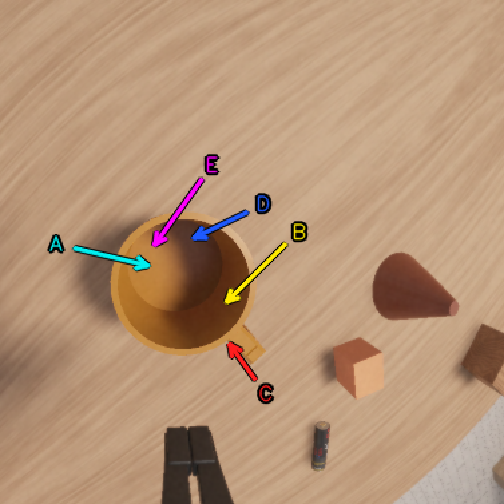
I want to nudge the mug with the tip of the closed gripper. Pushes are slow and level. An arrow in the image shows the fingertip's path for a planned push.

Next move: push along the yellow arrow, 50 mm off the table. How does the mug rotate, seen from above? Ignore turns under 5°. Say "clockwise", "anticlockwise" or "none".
clockwise
